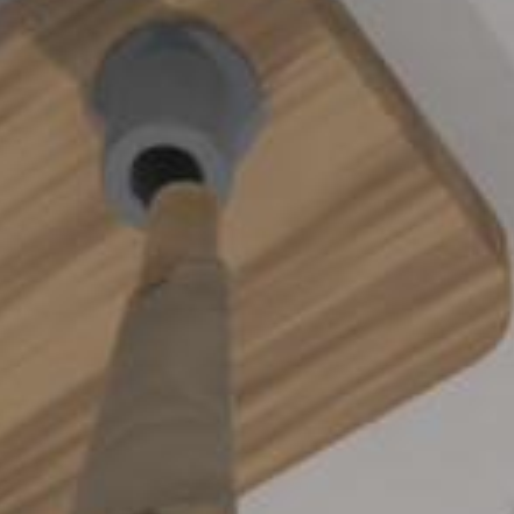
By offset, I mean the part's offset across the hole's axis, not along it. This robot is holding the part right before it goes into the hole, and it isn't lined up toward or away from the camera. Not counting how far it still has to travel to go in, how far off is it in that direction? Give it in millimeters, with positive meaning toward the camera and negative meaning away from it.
+2.6 mm

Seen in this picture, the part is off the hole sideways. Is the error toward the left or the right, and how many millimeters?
Toward the right, 2.0 mm

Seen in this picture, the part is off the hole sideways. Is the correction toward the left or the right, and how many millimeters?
Toward the left, 2.0 mm
